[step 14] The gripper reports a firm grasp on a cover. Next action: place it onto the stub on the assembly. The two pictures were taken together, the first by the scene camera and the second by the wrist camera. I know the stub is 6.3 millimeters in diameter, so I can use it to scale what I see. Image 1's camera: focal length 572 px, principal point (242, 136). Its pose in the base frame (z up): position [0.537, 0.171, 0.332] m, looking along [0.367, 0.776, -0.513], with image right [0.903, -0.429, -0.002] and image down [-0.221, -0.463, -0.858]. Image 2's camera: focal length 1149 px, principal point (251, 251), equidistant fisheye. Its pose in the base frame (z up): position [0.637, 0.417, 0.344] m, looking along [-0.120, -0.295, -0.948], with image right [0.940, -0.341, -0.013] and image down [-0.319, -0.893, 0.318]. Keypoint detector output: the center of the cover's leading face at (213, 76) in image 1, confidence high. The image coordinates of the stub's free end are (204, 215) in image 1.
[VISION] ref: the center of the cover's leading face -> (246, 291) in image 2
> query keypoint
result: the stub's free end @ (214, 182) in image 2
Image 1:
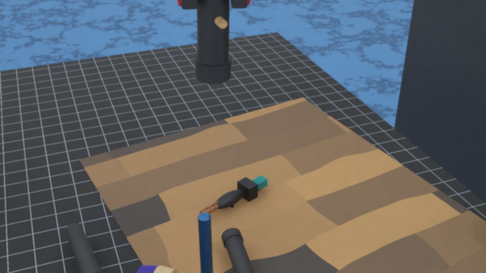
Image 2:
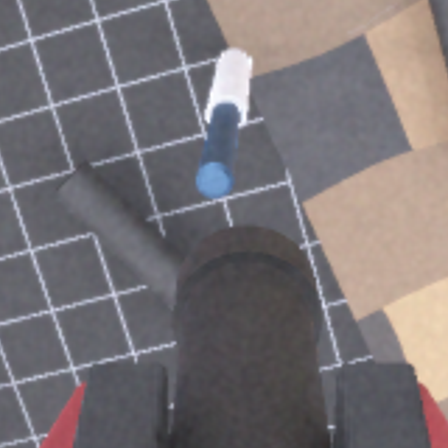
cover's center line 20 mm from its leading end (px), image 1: (213, 32)
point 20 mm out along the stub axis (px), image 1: (202, 181)
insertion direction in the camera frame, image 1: [0.00, 0.86, 0.51]
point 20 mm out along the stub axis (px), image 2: (208, 216)
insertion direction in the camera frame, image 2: [0.01, -0.32, 0.95]
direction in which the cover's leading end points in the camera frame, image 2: [-0.01, -0.35, 0.94]
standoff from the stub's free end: 69.3 mm
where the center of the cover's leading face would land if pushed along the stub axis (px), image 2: (254, 143)
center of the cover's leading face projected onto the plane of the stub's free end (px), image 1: (217, 206)
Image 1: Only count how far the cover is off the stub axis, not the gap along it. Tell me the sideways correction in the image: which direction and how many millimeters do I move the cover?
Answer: Left, 6.4 mm
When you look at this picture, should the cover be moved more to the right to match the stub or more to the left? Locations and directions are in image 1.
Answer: left
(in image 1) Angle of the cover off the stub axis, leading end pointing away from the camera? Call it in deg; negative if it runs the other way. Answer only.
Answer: 2
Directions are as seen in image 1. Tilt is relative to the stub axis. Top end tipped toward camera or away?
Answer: toward
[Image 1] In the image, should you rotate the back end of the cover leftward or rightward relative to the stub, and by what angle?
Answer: Leftward, 2°
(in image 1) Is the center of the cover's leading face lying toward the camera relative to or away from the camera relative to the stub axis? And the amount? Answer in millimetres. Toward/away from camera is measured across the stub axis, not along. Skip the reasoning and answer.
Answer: away, 6.7 mm
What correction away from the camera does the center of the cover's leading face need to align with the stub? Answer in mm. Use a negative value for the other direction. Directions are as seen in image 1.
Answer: -6.7
